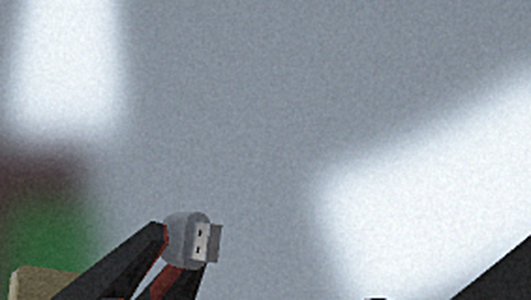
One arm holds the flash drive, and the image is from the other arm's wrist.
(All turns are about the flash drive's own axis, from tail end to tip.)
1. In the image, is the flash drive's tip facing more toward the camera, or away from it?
Toward
